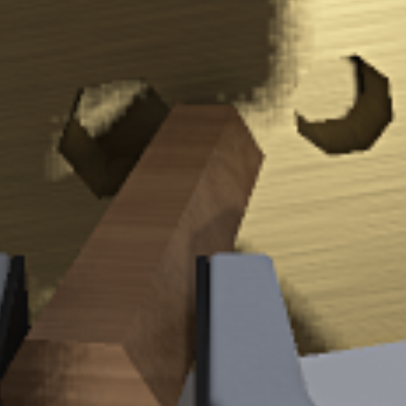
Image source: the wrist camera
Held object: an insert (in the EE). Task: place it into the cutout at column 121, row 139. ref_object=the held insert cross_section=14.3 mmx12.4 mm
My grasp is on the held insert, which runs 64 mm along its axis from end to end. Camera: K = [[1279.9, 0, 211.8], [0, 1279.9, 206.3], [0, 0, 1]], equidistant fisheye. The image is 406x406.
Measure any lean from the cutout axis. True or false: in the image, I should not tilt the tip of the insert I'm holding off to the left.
False
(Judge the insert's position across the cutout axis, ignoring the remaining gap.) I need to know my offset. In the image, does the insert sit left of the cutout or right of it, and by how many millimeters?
Right of it, 10.5 mm
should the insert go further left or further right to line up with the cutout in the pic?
further left
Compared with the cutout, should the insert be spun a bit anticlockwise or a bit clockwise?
anticlockwise
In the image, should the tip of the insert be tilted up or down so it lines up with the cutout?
down
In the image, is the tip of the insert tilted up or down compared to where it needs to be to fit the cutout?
up
